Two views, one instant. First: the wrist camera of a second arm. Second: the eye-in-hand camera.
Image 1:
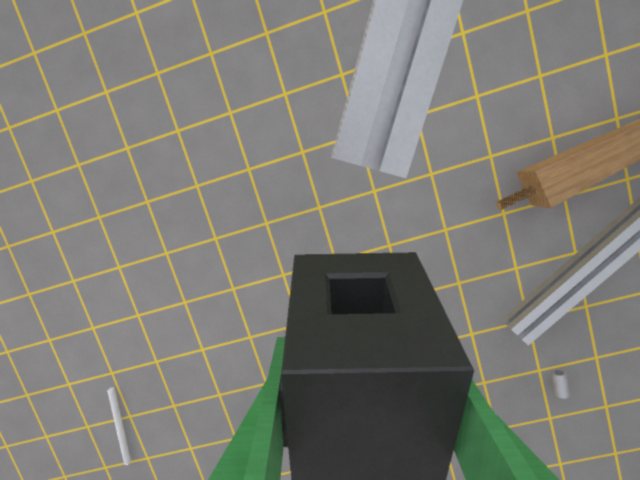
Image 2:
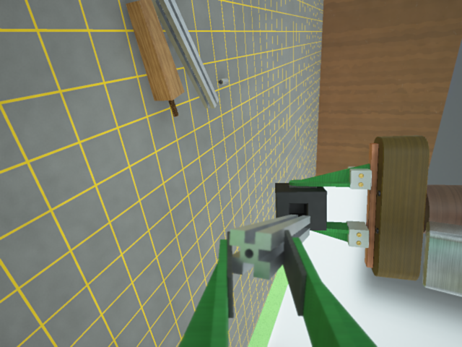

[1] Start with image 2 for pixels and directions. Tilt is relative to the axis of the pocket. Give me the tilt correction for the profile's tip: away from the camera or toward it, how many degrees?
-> Toward the camera, 20°

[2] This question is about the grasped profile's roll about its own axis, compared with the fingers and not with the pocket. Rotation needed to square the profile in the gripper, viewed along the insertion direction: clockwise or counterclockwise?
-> Counterclockwise

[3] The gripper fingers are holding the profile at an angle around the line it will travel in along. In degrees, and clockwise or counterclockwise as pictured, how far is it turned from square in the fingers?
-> 5 degrees, clockwise

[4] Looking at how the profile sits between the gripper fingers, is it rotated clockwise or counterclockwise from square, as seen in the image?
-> Clockwise

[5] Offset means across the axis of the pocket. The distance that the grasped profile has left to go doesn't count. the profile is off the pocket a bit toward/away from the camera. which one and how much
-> toward, 1 mm

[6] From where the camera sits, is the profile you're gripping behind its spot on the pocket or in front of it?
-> In front

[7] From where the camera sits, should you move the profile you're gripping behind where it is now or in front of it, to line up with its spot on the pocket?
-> Behind

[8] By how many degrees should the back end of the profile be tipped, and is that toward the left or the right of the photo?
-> 8°, toward the right.

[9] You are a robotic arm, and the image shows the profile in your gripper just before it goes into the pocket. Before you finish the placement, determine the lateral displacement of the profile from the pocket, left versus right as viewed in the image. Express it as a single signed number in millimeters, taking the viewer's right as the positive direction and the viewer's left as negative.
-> -2 mm

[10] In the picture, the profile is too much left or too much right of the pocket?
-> Too much left
